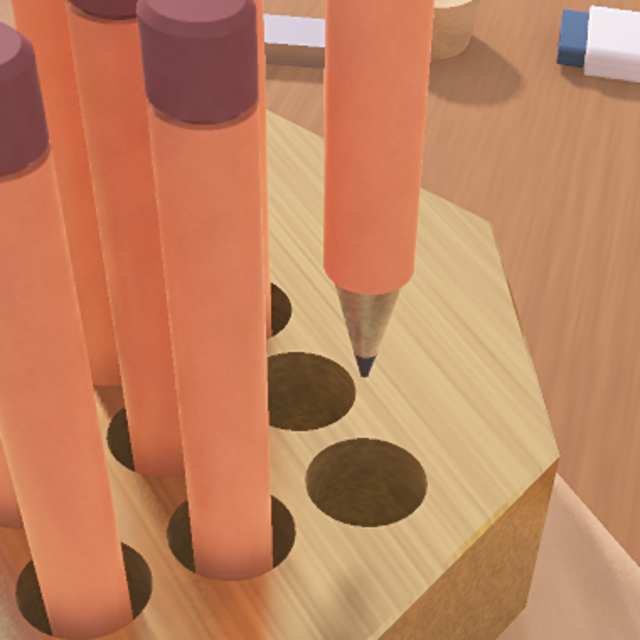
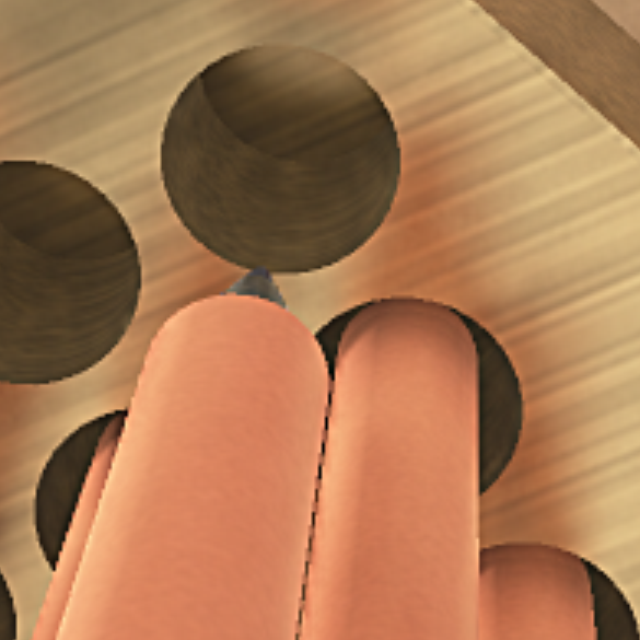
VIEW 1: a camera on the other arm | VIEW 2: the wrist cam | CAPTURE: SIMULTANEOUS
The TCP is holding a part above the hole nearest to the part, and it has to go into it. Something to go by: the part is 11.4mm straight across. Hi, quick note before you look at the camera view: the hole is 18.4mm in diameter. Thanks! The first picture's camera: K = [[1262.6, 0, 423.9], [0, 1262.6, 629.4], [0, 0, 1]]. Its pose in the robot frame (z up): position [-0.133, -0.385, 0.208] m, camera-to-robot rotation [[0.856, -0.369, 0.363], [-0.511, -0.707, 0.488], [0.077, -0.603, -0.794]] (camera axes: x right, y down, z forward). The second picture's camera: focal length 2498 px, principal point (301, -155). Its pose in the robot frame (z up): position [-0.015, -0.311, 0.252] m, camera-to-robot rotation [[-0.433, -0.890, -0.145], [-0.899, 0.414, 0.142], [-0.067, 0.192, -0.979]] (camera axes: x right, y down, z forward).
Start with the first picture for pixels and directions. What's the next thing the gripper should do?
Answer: It's lined up and straight, so slide it straight in.
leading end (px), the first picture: (364, 374)
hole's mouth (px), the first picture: (366, 481)
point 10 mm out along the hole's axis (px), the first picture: (369, 432)
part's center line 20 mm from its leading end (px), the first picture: (369, 251)
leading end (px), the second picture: (260, 274)
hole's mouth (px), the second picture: (280, 160)
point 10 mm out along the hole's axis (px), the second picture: (269, 203)
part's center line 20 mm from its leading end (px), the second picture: (233, 396)
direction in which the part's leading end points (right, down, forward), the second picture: [0.07, -0.20, 0.98]
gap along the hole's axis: 2.12 cm
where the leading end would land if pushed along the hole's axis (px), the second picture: (283, 174)
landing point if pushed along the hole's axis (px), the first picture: (358, 482)
